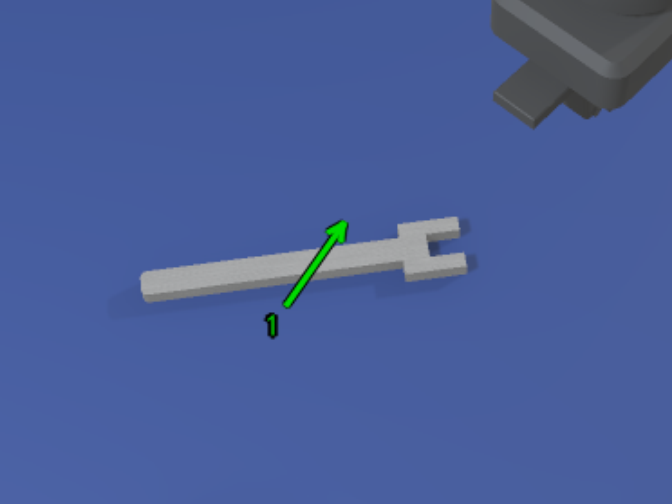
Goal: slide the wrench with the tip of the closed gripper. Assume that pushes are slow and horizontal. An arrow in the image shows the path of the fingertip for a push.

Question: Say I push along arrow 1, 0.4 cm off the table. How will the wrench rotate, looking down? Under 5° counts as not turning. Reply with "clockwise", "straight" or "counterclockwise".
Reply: clockwise
